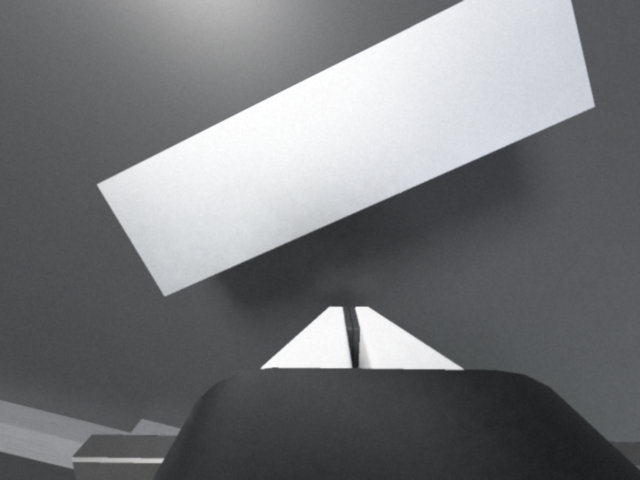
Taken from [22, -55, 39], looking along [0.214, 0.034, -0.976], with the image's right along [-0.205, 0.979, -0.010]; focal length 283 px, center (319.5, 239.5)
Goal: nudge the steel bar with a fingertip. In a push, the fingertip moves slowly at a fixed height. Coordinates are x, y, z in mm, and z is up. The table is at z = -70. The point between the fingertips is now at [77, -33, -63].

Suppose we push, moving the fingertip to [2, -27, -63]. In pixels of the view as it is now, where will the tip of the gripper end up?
[414, 136]

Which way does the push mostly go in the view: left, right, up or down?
up

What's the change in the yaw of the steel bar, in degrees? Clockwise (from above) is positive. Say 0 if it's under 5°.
-12
